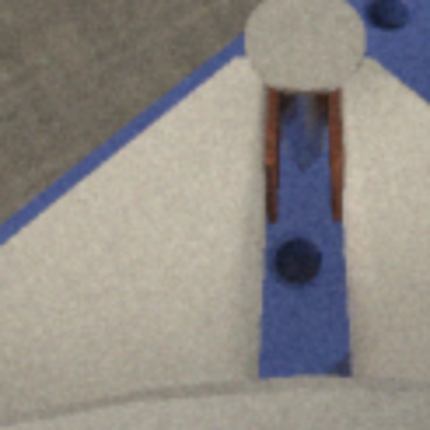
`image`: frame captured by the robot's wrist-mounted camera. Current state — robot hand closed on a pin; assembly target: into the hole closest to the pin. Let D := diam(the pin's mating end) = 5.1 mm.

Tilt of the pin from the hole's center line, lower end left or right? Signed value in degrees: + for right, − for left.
-1
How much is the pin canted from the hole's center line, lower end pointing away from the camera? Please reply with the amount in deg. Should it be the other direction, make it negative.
-2
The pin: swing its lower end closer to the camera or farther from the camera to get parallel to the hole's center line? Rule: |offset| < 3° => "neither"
neither
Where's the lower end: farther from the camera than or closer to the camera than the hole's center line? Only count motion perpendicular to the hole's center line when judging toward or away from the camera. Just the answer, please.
Farther
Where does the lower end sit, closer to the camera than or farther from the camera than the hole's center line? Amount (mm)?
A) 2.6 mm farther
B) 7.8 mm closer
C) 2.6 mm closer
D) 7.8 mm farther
A
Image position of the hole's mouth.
[298, 259]
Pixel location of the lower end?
[303, 169]
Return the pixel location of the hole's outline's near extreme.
[299, 283]
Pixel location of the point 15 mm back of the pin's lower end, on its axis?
[304, 113]
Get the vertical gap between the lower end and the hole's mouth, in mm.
30.2
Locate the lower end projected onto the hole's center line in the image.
[293, 190]
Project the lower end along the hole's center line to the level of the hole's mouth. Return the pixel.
[306, 242]
